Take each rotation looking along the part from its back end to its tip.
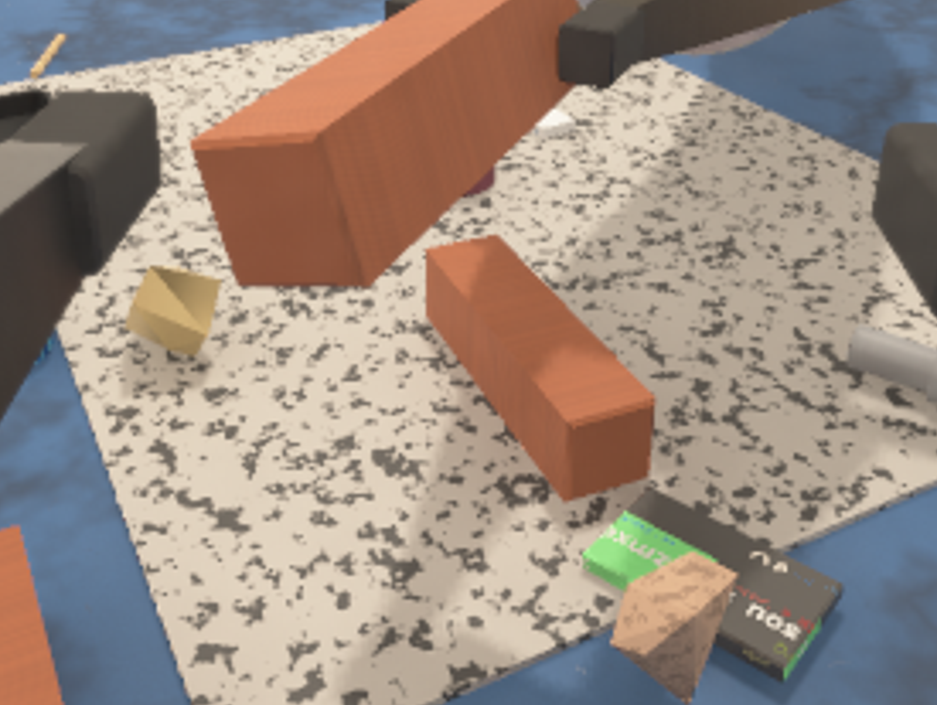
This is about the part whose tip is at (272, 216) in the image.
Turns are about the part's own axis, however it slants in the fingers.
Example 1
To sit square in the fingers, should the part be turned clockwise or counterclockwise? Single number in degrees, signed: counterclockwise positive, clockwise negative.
15
